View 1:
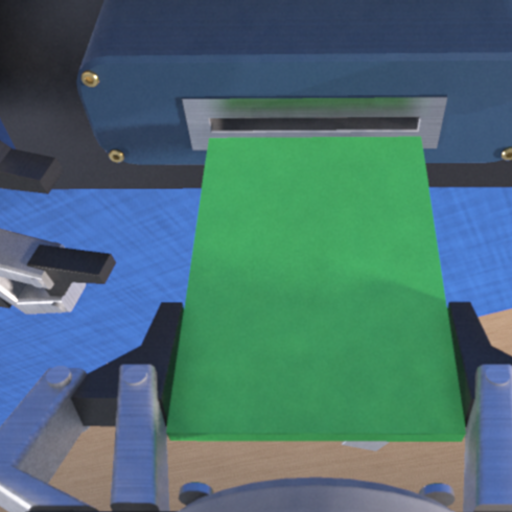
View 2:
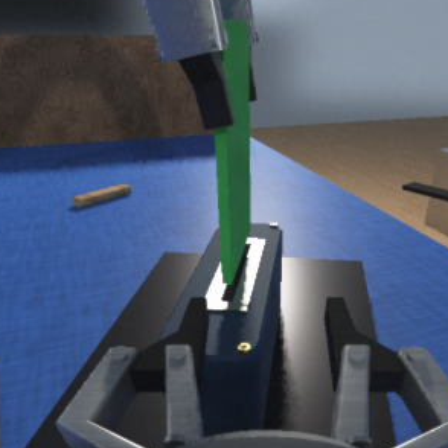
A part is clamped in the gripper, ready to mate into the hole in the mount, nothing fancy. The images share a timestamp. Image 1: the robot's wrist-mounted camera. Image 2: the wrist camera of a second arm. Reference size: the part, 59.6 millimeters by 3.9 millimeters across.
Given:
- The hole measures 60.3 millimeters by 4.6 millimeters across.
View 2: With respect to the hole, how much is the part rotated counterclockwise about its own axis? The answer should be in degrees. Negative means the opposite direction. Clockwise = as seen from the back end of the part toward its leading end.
0
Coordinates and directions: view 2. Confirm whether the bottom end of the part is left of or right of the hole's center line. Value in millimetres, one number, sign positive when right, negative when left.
0.3
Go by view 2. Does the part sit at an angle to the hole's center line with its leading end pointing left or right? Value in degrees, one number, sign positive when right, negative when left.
0
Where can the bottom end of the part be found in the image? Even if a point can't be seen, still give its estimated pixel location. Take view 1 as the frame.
(314, 142)
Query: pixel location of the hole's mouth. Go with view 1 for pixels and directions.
(314, 124)
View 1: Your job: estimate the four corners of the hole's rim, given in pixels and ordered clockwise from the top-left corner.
(209, 118), (419, 117), (417, 130), (211, 131)
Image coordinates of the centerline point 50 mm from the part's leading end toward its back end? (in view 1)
(315, 282)
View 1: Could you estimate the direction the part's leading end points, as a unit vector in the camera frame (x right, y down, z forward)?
[0.01, -0.82, 0.57]
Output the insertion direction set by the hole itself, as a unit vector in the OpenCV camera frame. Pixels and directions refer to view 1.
[0.01, -0.83, 0.56]
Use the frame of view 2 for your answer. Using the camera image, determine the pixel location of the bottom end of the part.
(238, 254)
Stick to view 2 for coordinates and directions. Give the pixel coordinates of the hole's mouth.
(237, 268)
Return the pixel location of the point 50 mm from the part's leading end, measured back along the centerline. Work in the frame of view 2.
(235, 138)
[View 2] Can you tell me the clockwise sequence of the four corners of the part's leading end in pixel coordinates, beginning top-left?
(243, 230), (250, 230), (231, 285), (221, 284)
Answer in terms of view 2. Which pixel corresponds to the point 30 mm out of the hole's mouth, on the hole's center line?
(236, 205)
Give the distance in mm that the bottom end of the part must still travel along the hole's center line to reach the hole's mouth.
7.2 mm
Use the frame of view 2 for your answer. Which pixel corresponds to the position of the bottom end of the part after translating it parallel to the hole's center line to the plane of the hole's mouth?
(238, 268)
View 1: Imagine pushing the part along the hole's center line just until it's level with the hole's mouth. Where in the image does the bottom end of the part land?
(314, 125)
